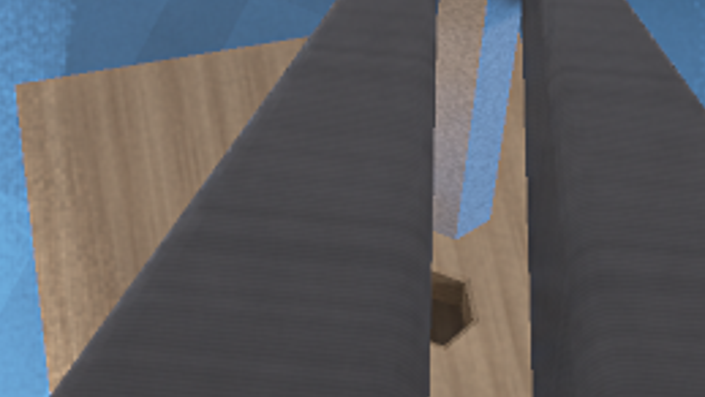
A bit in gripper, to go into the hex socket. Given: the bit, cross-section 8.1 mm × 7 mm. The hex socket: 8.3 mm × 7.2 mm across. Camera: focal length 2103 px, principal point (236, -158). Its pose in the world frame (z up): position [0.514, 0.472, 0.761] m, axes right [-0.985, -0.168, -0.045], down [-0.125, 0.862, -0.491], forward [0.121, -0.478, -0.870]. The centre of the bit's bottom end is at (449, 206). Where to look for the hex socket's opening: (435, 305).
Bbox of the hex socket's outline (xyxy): [398, 269, 472, 342]
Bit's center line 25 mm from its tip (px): (470, 37)
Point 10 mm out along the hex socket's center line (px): (439, 276)
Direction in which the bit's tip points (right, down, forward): [0.00, 0.70, 0.71]
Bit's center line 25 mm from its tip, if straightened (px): (462, 105)
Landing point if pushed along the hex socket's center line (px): (438, 293)
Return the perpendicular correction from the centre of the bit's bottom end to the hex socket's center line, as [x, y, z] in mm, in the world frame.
[0.1, 1.4, 0.0]
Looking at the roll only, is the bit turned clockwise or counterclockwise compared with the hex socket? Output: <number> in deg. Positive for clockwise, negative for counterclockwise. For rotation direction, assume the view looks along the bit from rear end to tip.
5
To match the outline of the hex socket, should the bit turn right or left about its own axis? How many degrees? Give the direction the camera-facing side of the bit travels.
Right, 5 degrees
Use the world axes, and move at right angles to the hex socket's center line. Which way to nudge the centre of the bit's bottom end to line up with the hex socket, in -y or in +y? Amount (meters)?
+y, 0.0014 m
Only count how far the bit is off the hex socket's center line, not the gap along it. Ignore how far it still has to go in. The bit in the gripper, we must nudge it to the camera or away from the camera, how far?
To the camera, 1.4 mm.
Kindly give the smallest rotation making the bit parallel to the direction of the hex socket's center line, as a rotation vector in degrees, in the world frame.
[-15, 0, 0]
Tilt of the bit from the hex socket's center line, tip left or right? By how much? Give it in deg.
0 degrees
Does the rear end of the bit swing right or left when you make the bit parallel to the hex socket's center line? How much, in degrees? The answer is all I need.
0 degrees
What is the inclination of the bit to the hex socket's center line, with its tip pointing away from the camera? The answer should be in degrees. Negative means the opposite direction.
-15
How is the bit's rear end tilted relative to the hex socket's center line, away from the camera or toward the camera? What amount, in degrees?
Away, 15 degrees
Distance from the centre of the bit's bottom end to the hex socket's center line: 0.0014 m
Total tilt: 15 degrees
